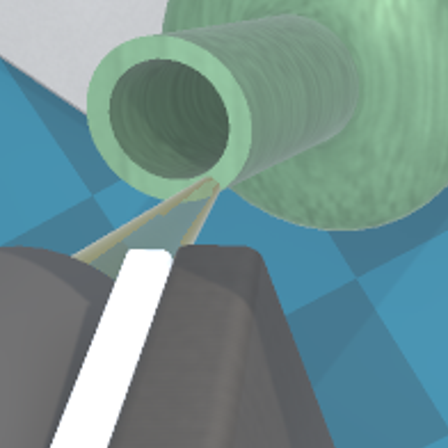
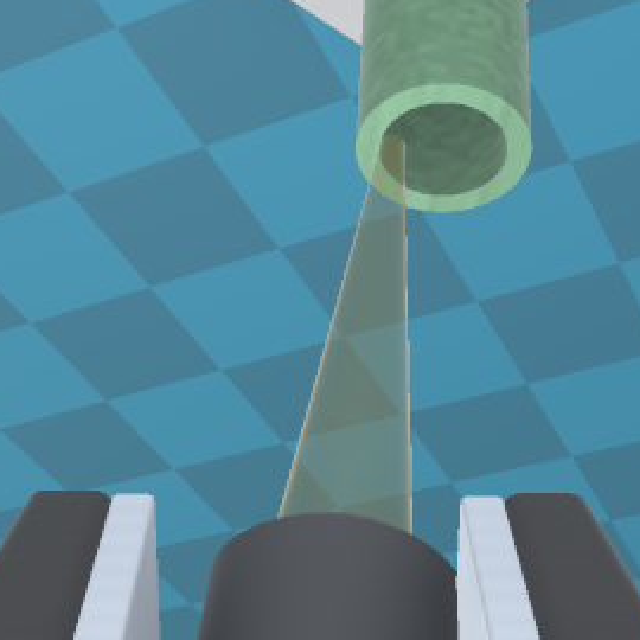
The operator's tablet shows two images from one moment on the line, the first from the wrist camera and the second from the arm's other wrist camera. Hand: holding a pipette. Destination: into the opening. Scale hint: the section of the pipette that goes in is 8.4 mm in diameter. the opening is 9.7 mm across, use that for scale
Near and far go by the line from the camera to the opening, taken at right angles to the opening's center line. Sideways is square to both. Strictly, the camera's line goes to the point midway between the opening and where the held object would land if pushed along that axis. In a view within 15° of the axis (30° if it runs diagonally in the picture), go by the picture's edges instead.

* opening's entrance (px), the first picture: x=169, y=120
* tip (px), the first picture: x=209, y=186
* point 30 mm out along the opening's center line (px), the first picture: x=10, y=169
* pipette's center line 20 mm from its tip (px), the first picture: x=140, y=260
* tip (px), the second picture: x=392, y=143
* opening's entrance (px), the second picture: x=443, y=150
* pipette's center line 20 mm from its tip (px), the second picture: x=368, y=338
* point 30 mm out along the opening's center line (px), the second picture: x=439, y=477
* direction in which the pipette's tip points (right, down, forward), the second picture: [0.11, -0.75, 0.65]
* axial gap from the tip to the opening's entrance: 4.5 mm
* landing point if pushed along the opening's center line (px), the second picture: x=393, y=101
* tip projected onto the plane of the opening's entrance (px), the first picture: x=226, y=179
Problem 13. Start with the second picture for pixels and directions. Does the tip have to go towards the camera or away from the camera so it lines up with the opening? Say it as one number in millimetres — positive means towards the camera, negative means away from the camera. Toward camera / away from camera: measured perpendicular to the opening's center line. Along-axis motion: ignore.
-5.0
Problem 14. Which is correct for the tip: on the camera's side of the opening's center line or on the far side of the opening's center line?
camera's side
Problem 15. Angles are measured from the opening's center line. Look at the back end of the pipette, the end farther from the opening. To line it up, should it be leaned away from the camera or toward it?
Away
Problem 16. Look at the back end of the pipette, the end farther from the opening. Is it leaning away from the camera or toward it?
Toward it
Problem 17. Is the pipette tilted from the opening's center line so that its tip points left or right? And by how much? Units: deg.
3° right
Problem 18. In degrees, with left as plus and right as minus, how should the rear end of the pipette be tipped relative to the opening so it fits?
-3°
